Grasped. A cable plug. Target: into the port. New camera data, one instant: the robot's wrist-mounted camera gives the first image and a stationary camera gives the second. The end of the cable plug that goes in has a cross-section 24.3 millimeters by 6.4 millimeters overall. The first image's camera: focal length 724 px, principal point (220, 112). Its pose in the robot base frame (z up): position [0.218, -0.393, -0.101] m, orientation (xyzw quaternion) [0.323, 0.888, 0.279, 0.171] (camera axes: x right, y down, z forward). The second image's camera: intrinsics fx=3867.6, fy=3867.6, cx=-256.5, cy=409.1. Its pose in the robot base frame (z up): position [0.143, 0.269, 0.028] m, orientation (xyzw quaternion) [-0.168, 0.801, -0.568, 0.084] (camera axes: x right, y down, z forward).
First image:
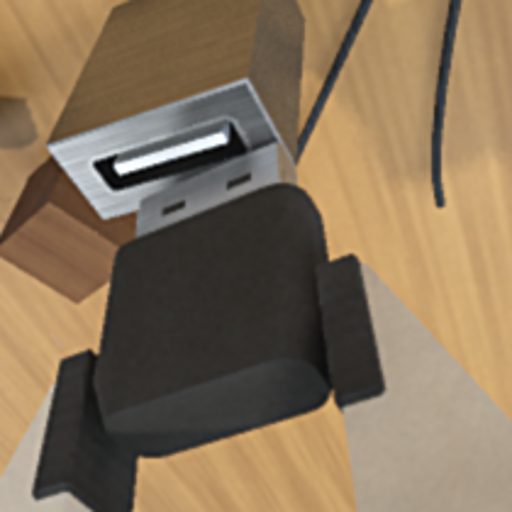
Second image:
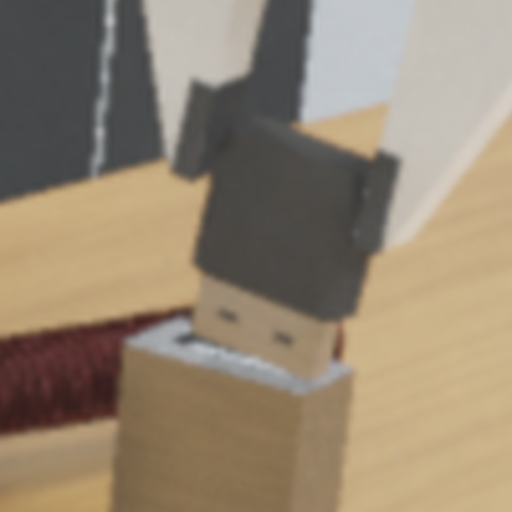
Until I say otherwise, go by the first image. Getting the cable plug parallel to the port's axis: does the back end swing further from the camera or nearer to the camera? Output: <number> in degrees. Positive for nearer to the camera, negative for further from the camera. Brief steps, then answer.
Tip at (216, 184)
30 mm back along its center line: (215, 348)
If it were straight, that would be at (184, 356)
The difference has a component of 11.9 px nearer to the camera
At about 4.89 px/mm, that's 11.9 / 4.89 = 2.4 mm
Its back end leans asin(2.4 / 30) = 5° that way, so its tip points further from the camera
Final answer: -5

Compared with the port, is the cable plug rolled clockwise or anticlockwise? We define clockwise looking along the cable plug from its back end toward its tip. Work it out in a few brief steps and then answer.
Across its tip, its midline runs from (148, 213) to (288, 154)
Matched to the port, that would run from (147, 211) to (290, 157)
So it's rolled about 2° anticlockwise
Final answer: anticlockwise

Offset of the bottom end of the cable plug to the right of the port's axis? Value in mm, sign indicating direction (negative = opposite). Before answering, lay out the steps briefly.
Tip at (216, 184), port at (168, 157)
Gap along the axis ≈ 3.1 mm
Pushed straight in, it lands at (219, 171)
Its miss has a component of 52.9 px to the right
Scale that way ≈ 6.43 px/mm
Offset = 52.9 / 6.43 = 8.2 mm
Final answer: 8.2

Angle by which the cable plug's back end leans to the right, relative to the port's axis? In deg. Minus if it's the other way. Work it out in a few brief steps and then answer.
Tip at (216, 184)
30 mm back along its center line: (215, 348)
If it were straight, that would be at (184, 356)
The difference has a component of 27.7 px to the right
At about 8.38 px/mm, that's 27.7 / 8.38 = 3.3 mm
Its back end leans asin(3.3 / 30) = 6° that way, so its tip points to the left
Final answer: 6
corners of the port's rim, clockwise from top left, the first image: (89, 162), (230, 117), (250, 152), (112, 192)
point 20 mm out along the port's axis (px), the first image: (141, 255)
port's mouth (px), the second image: (239, 353)
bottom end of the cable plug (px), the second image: (257, 352)
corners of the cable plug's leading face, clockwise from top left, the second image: (187, 331), (205, 322), (328, 373), (311, 383)
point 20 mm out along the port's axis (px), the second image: (251, 242)
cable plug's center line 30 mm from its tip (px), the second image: (297, 190)
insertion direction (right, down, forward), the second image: [-0.06, 0.94, 0.34]
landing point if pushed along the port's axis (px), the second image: (255, 369)
